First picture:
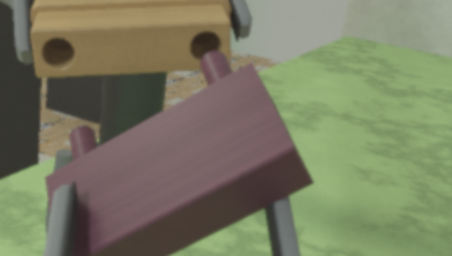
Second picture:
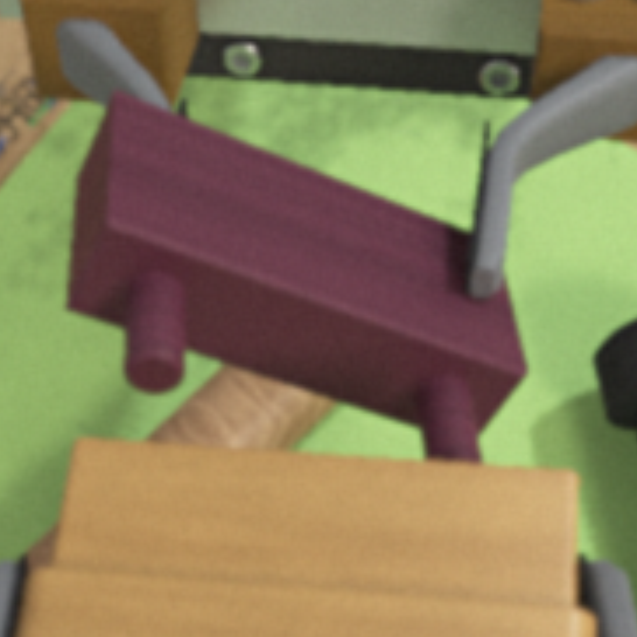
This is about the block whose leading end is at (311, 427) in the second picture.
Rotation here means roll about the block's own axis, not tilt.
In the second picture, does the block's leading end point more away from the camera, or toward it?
toward

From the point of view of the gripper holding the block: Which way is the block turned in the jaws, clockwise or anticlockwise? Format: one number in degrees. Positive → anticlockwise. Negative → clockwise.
27

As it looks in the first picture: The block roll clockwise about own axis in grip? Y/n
no

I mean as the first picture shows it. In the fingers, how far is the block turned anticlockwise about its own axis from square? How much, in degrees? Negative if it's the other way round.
27

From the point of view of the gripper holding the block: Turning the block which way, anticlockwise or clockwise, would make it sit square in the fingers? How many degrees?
clockwise, 27°
